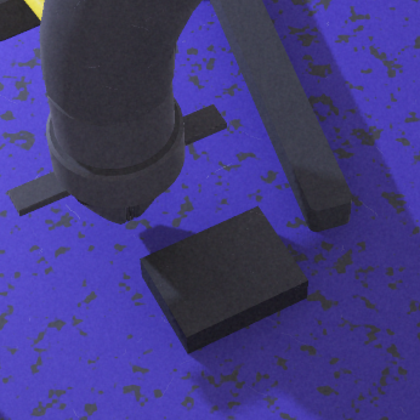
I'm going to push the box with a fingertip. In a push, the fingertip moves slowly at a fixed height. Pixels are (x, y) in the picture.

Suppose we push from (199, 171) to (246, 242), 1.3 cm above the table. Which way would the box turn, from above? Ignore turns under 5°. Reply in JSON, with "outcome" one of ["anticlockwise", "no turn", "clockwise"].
{"outcome": "clockwise"}
